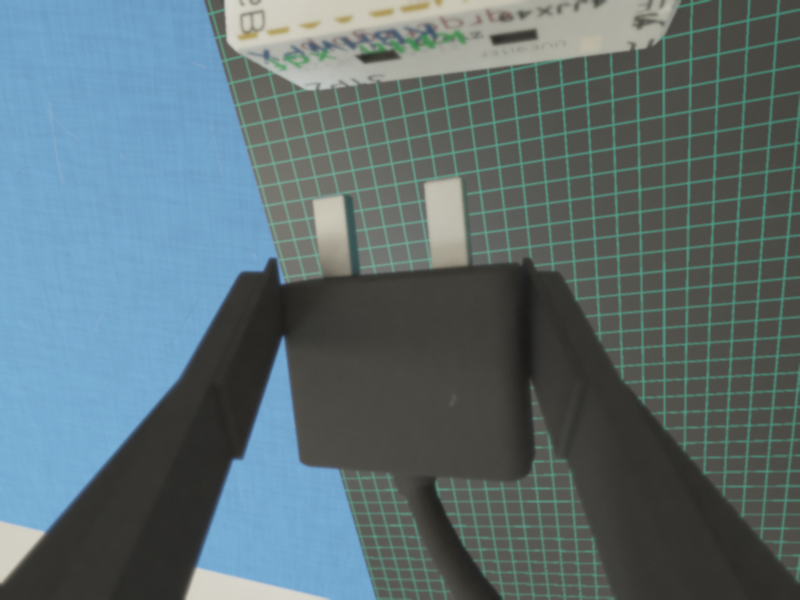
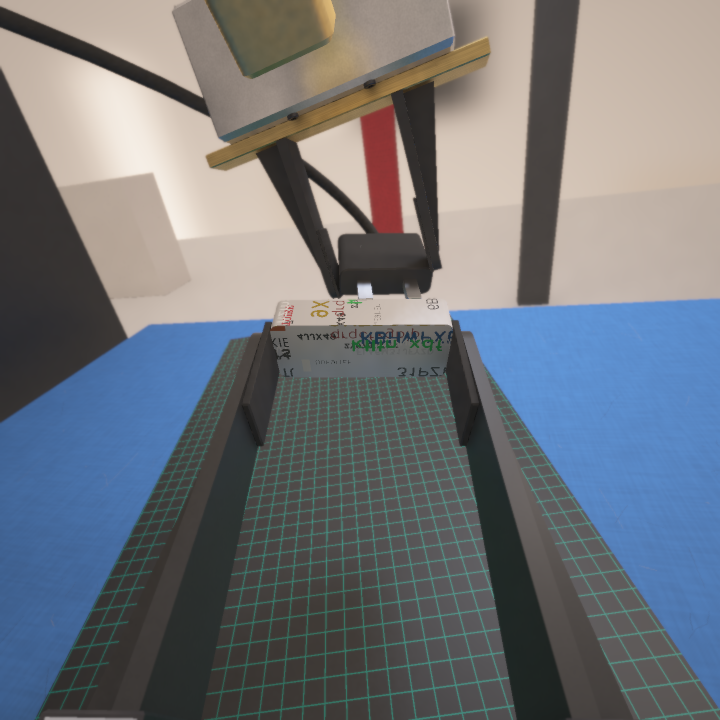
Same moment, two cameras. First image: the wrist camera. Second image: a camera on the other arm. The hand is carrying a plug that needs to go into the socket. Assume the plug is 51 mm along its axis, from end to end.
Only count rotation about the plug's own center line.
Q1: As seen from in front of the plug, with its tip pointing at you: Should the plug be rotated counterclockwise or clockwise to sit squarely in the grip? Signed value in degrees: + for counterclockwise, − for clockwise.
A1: 21.1
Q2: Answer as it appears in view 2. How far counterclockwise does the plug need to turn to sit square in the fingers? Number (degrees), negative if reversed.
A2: 21.1
